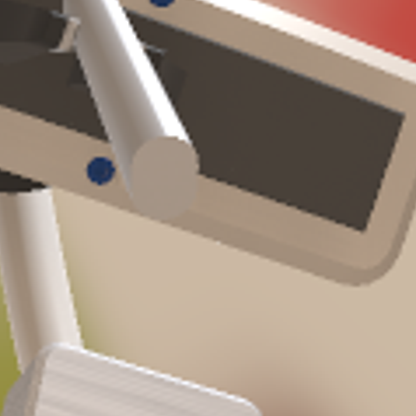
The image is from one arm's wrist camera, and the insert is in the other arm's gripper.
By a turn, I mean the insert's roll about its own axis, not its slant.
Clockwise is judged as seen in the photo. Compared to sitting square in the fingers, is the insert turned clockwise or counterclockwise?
Counterclockwise
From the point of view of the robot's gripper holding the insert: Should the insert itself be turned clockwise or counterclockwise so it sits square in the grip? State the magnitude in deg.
19.9 deg counterclockwise
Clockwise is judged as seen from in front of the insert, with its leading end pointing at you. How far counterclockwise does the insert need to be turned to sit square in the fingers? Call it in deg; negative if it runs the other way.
-19.9
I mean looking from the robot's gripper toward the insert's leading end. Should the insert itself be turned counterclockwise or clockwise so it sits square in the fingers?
Counterclockwise
